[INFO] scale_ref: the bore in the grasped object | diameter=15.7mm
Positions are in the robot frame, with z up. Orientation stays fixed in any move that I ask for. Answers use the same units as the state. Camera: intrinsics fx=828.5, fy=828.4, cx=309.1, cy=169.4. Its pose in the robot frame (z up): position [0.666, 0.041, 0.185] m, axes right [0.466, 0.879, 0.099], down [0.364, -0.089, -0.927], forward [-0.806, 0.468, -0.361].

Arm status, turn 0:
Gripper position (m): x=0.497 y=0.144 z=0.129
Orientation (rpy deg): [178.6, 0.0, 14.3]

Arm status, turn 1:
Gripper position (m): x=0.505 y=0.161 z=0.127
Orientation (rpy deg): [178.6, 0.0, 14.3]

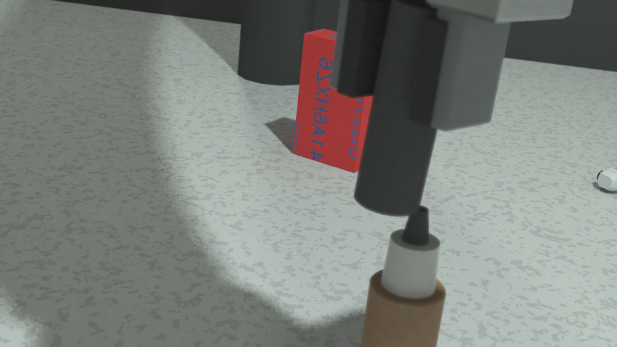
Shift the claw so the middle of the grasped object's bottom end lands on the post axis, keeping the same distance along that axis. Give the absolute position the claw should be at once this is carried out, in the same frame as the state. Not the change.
x=0.507 y=0.171 z=0.127
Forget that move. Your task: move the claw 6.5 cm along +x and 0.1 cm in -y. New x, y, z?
x=0.570 y=0.160 z=0.127
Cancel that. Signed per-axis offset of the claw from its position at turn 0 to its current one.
x=0.008 y=0.017 z=-0.002
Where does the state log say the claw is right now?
x=0.505 y=0.161 z=0.127
